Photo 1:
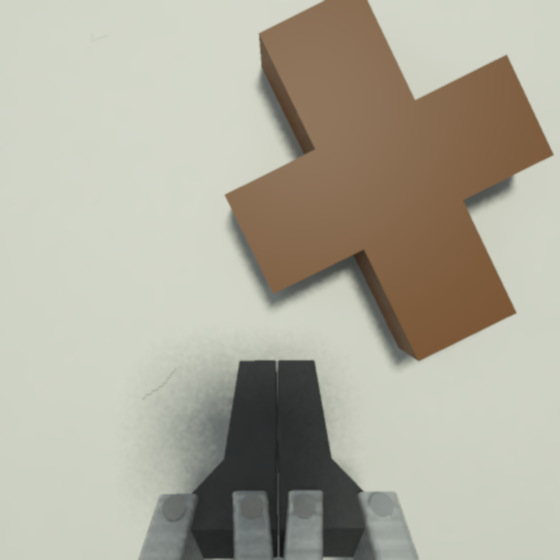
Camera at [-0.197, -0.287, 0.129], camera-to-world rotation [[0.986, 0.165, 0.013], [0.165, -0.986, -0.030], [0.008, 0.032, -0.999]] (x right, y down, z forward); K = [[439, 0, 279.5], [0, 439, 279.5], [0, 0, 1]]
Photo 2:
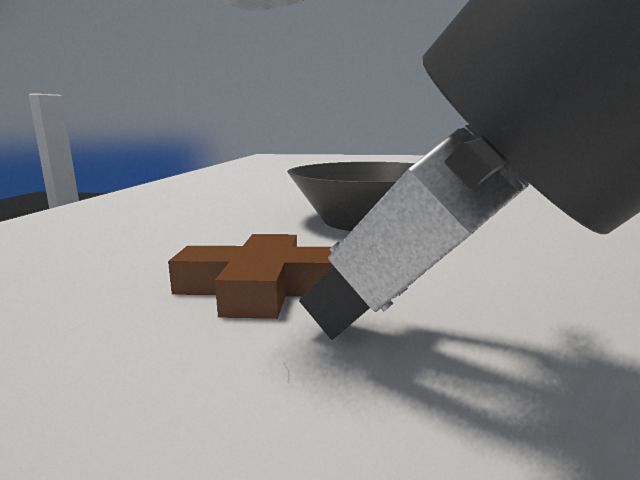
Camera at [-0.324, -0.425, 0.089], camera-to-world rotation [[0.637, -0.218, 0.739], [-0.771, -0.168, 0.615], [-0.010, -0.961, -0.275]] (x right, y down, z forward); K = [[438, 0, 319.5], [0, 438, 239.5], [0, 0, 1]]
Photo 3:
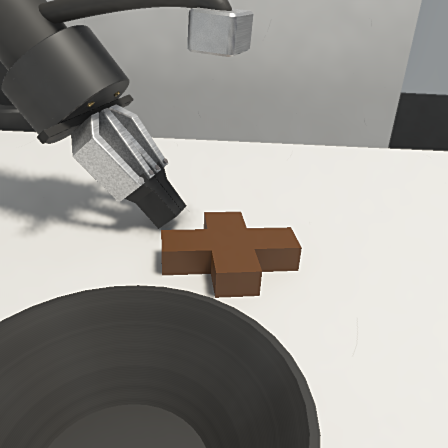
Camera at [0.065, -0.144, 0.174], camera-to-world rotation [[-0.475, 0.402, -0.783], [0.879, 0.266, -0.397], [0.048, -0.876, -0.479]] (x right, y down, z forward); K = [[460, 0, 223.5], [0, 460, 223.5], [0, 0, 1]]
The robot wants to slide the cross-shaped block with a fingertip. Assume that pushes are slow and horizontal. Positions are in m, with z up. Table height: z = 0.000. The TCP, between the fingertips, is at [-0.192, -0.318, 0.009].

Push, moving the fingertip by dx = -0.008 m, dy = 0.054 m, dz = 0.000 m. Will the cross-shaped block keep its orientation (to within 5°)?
No.

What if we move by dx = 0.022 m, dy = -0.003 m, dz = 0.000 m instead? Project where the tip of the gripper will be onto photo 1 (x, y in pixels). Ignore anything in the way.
[355, 405]

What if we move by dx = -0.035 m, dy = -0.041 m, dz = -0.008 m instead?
[136, 491]
